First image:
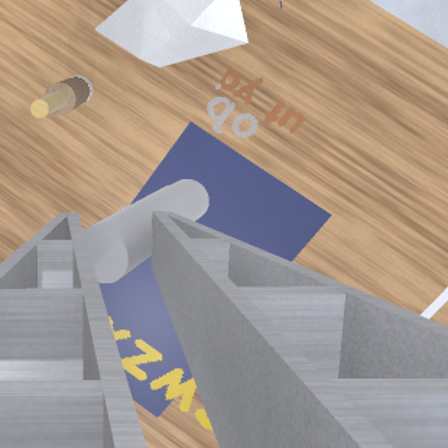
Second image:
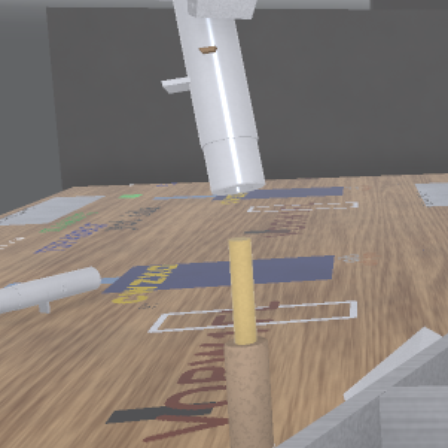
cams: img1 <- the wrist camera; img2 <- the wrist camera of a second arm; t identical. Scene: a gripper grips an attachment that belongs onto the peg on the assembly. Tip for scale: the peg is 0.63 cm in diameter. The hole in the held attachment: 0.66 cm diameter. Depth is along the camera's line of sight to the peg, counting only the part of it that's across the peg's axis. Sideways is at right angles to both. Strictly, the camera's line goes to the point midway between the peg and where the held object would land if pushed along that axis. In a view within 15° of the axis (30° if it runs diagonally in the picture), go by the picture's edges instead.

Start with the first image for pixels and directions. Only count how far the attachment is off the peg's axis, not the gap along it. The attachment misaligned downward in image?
Yes
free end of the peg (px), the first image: [39, 108]
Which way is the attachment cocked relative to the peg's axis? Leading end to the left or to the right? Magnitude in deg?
18° right
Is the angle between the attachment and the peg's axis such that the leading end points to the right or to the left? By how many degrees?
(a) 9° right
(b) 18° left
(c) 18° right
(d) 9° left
c
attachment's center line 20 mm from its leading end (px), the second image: [222, 106]
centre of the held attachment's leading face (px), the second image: [239, 189]
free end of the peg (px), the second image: [239, 239]
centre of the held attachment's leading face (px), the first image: [188, 199]
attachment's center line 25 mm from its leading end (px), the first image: [155, 220]
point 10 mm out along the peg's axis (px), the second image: [237, 205]
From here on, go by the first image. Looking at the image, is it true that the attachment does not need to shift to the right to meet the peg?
Yes
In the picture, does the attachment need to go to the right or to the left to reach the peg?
It needs to go to the left.
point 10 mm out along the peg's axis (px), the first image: [31, 112]
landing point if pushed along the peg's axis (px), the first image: [189, 181]
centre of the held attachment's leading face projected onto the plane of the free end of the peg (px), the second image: [244, 280]
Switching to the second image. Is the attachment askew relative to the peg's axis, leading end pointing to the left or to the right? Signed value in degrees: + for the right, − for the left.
7
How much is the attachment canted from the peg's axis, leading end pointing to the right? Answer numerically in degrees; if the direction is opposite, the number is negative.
7
